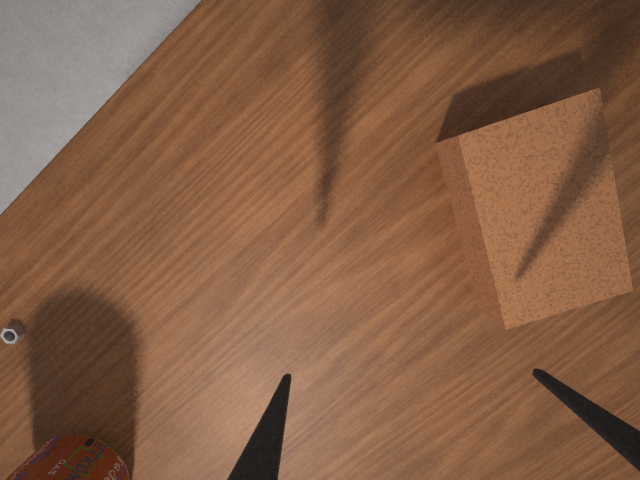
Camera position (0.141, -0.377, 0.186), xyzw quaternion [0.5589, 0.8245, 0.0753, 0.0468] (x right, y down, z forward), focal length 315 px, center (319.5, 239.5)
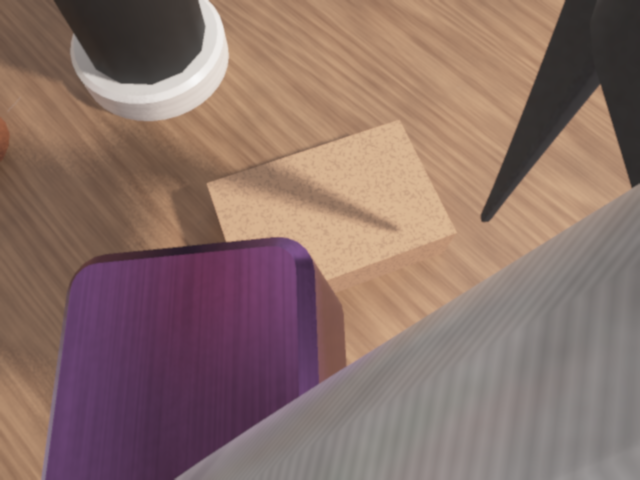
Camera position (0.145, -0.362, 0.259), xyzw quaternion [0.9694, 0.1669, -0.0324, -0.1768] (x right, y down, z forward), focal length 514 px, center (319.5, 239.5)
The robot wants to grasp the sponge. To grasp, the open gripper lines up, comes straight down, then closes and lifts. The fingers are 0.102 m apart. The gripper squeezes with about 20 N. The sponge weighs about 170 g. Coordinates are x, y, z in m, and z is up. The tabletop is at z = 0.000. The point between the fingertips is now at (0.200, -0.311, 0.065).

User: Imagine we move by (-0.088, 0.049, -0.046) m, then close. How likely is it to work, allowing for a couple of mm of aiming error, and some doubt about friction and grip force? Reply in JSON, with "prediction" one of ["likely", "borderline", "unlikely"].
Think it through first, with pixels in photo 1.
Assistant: Open fingertips: (444, 215) and (635, 211)
Their height above the table: 0.020 m
Way in: clear.
The fingers overlap it by 0.010 m from their tips.
Width at the pads: 0.071 m
Once gripped, the pads press on it about 15° from head-on.
Weight: about 170 g
Center of mass: (530, 213), 0.001 m horizontally from the middle of where it's gripped
The pads can hold that.
Answer: {"prediction": "likely"}

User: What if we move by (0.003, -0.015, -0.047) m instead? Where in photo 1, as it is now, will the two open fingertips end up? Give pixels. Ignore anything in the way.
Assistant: (271, 321) and (450, 318)

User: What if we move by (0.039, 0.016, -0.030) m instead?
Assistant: (297, 415) and (486, 411)

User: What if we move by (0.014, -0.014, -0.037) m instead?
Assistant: (263, 349) and (451, 345)

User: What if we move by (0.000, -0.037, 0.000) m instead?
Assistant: (207, 347) and (453, 342)

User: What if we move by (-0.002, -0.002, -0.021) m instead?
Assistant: (292, 345) and (501, 341)

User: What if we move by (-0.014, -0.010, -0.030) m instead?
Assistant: (287, 311) and (488, 307)

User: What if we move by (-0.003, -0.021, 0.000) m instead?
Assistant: (247, 354) and (492, 349)
